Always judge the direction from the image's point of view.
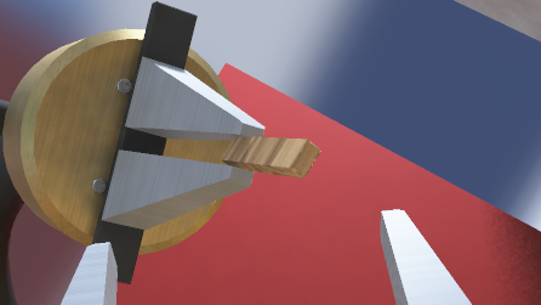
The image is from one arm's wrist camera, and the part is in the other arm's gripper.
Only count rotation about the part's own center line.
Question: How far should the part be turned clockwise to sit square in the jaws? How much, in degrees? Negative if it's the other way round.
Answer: -20
